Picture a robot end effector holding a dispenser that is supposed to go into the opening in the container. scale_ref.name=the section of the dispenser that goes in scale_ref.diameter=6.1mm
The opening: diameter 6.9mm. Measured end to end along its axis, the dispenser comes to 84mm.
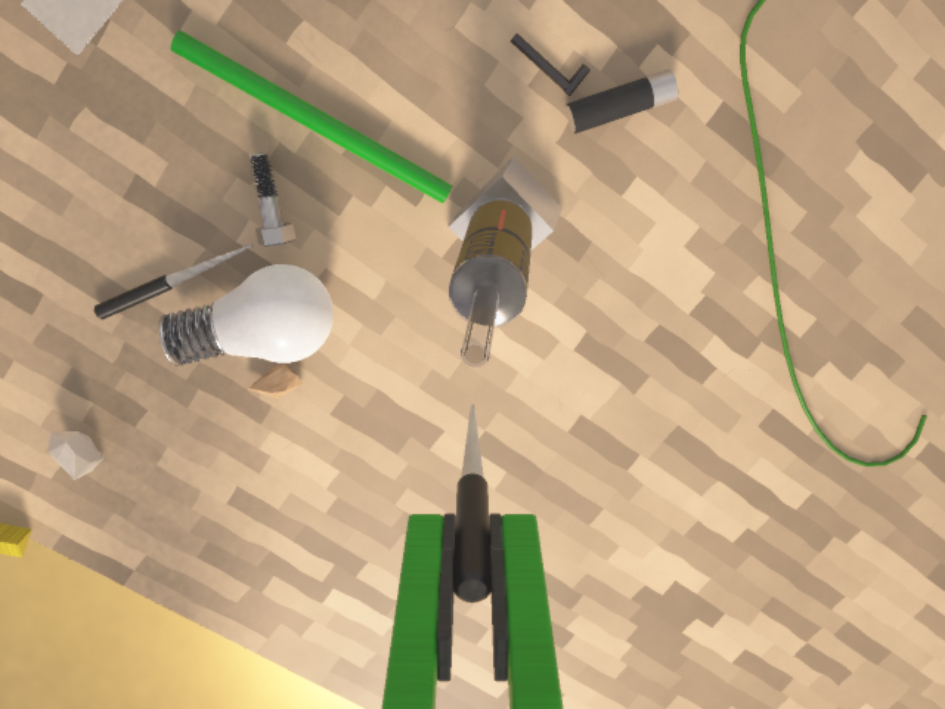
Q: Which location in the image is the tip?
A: [472, 406]
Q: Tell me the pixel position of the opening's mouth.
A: [474, 354]
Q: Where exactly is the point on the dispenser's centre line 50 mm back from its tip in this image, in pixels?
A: [472, 496]
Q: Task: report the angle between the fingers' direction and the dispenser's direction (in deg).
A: 0.0 degrees
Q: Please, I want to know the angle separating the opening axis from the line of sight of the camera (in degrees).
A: 29.0 degrees
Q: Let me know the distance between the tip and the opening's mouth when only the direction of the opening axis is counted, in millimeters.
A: 20 mm
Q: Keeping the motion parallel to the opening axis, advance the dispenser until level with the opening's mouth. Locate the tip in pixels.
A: [478, 372]
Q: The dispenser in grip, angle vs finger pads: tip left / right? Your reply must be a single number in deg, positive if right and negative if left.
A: 0.0
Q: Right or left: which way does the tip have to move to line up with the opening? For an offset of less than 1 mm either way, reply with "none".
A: left
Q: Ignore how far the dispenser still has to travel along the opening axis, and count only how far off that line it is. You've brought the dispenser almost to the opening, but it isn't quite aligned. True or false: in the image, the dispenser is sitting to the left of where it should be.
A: False
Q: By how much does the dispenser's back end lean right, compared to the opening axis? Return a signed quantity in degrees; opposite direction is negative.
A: 4.6
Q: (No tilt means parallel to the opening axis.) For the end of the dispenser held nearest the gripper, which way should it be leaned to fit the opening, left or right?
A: left
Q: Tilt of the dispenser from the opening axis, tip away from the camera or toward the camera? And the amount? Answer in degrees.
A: away, 7.5 degrees
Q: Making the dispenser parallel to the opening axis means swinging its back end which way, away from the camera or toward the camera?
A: away
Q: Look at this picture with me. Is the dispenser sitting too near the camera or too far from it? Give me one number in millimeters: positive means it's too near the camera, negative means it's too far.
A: -6 mm
